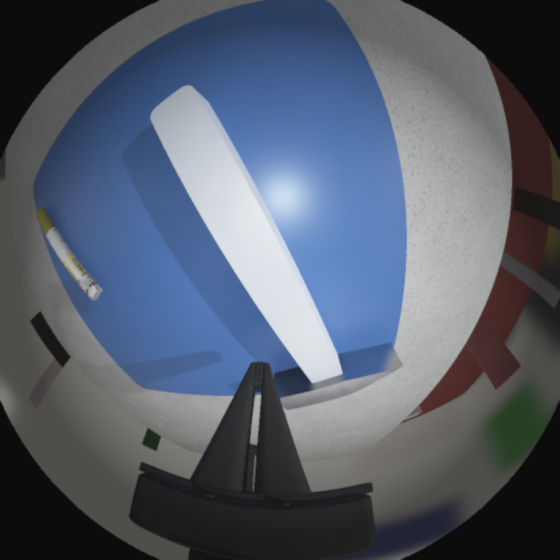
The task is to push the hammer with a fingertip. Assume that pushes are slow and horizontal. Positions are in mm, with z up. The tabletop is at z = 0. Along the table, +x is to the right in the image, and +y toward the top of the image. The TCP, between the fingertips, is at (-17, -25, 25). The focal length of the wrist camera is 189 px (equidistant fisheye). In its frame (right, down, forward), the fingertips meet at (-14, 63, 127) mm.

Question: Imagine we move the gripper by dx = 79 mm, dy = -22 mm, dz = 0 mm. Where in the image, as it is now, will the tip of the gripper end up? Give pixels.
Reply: (357, 377)

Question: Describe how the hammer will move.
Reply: It slides, and turns clockwise by about 15° (seen from above).
